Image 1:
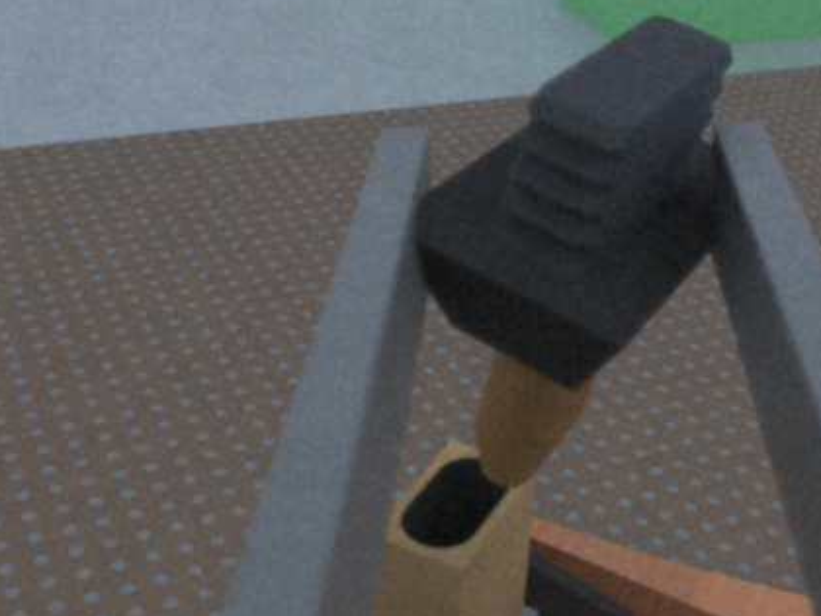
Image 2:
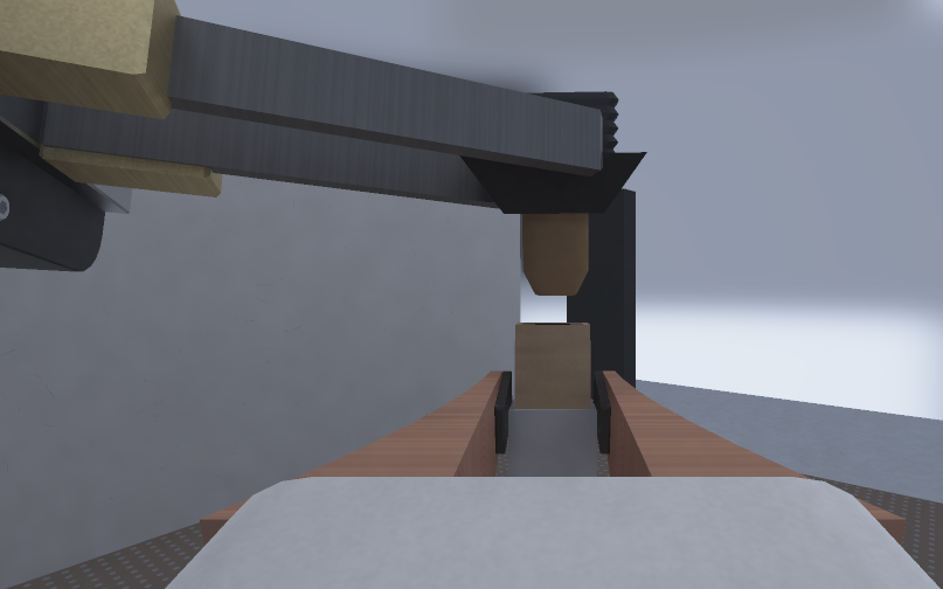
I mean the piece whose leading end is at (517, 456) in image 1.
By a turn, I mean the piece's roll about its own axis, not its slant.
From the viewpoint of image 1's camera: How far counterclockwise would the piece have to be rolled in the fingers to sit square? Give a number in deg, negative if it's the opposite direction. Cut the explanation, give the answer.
28

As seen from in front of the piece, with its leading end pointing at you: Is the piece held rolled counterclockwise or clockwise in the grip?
counterclockwise

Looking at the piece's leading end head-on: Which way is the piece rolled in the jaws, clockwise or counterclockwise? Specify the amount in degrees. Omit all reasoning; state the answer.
counterclockwise, 28°
